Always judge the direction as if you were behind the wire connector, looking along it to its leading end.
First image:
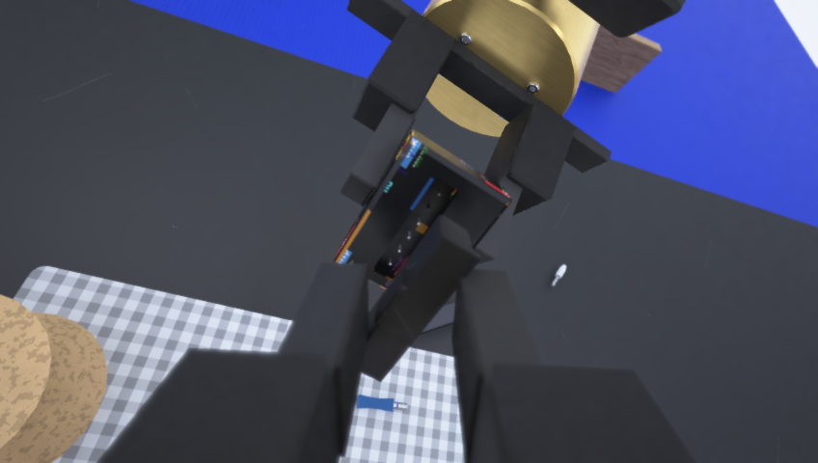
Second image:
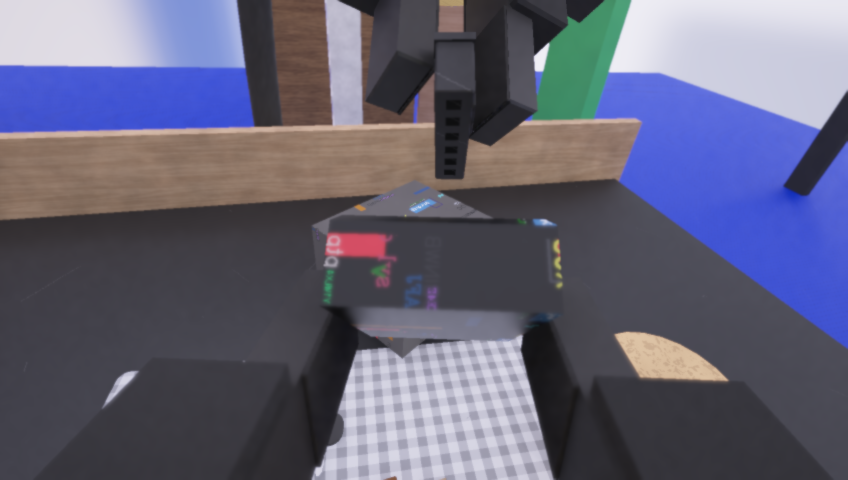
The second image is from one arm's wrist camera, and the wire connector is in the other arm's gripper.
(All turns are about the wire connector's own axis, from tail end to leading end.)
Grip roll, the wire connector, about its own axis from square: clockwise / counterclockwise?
clockwise

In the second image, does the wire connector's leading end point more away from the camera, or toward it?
toward

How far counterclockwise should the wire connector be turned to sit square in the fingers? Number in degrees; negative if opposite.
+30.2
